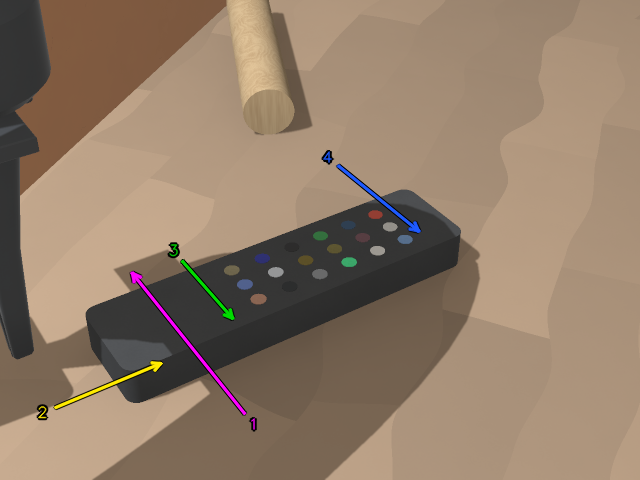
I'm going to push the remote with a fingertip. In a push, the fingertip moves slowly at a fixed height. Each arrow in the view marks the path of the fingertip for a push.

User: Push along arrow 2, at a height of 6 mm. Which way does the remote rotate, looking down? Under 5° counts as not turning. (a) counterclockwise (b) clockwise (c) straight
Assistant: c
